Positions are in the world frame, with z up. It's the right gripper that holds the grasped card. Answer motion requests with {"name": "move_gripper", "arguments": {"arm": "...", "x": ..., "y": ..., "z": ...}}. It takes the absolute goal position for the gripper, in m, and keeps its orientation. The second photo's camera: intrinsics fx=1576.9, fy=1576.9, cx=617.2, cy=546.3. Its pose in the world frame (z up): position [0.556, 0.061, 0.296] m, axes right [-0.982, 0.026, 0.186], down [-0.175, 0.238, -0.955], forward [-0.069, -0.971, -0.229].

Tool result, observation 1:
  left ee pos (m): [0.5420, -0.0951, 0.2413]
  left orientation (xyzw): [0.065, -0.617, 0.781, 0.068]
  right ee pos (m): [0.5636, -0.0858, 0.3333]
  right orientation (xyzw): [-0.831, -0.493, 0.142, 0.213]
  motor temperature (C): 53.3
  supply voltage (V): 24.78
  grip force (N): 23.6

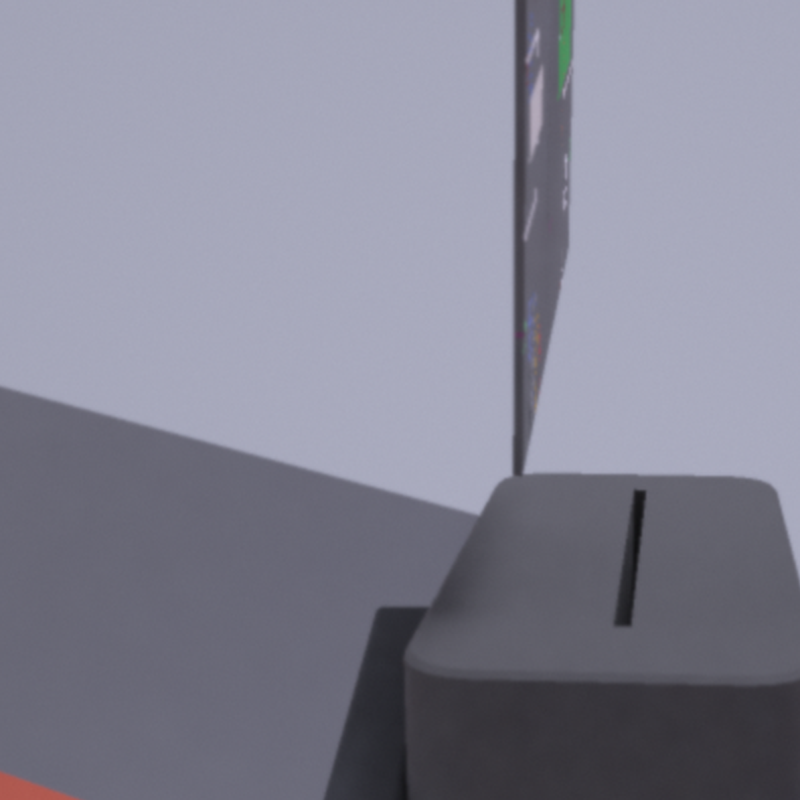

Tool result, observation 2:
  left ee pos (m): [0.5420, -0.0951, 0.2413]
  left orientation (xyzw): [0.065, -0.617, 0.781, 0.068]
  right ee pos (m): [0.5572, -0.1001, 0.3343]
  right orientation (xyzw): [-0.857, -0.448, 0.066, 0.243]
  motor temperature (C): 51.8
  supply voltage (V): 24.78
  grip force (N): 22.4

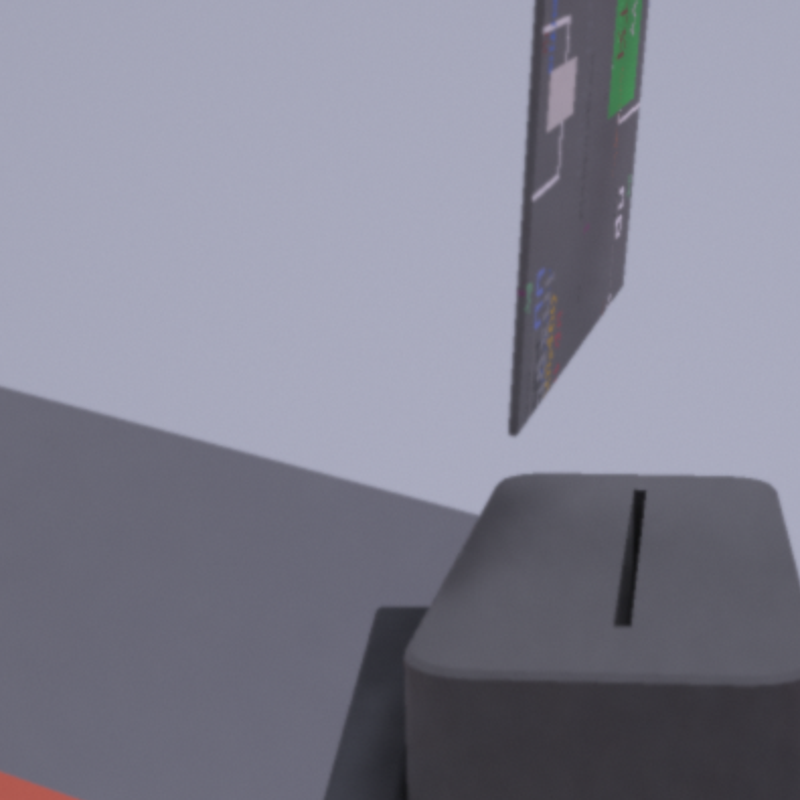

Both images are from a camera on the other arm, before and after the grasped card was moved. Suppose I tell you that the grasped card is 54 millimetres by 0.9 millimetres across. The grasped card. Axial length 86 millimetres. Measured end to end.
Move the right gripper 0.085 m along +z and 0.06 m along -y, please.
{"name": "move_gripper", "arguments": {"arm": "right", "x": 0.5572, "y": -0.1601, "z": 0.4193}}
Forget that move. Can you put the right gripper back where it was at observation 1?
{"name": "move_gripper", "arguments": {"arm": "right", "x": 0.5636, "y": -0.0858, "z": 0.3333}}
